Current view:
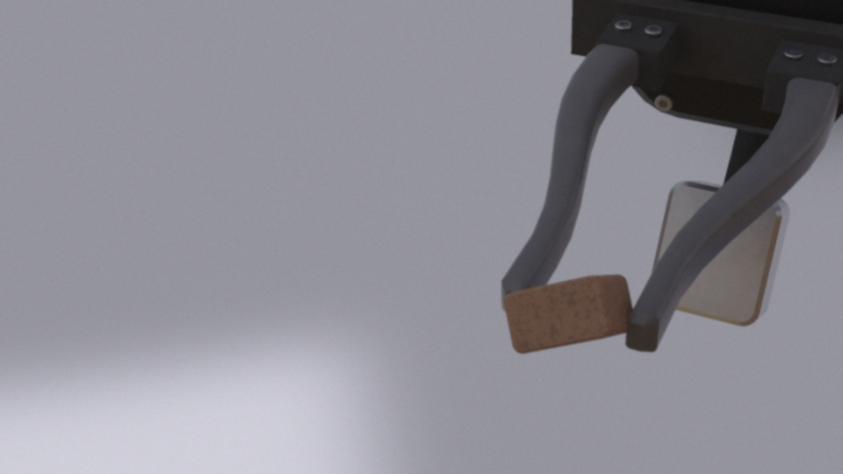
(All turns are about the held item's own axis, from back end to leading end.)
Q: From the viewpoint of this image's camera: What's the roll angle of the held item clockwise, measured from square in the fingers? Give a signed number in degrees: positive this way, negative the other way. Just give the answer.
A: -25
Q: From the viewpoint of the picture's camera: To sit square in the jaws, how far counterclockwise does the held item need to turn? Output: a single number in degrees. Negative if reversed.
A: -25
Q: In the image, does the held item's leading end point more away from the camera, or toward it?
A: Toward
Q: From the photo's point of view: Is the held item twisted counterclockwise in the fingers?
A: Yes
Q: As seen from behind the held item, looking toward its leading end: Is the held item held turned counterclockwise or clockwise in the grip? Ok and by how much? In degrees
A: 25 degrees clockwise
